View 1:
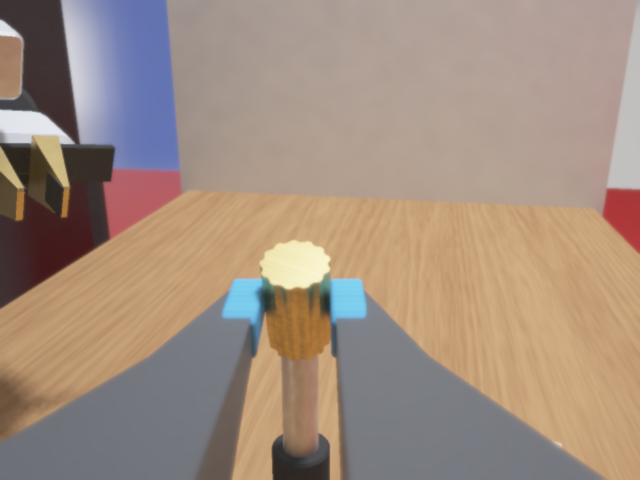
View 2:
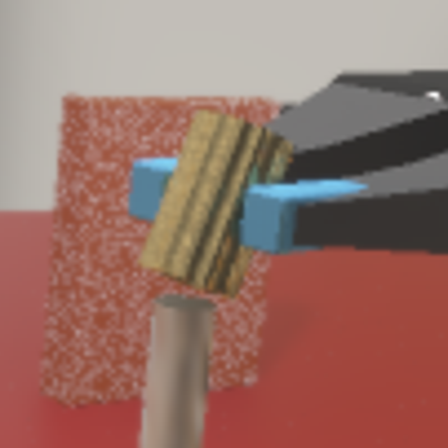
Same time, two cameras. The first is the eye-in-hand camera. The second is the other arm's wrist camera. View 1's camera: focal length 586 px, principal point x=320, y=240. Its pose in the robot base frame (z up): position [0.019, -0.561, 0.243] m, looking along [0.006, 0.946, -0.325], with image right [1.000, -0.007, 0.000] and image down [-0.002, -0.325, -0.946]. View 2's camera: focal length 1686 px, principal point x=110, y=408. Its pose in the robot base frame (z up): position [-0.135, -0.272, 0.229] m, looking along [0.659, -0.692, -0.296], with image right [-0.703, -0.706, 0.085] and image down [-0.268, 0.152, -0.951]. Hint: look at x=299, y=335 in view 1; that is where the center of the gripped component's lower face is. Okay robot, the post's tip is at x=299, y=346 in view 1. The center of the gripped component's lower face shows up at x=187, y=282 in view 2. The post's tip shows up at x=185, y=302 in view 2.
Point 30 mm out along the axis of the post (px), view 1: x=298, y=222
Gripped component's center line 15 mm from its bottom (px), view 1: x=296, y=289
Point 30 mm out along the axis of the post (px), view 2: x=207, y=84
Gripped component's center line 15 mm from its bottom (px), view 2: x=226, y=180
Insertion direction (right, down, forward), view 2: [-0.09, 0.95, 0.30]
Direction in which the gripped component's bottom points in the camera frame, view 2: [-0.35, 0.93, 0.03]
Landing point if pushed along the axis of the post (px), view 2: x=185, y=302
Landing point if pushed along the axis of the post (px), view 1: x=299, y=346
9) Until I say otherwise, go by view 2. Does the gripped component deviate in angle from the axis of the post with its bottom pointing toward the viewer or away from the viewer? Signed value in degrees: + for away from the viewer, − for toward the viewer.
-16
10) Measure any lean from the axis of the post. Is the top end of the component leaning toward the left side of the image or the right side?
Right side
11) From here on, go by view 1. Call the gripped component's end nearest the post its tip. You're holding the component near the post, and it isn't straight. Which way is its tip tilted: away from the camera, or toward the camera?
away
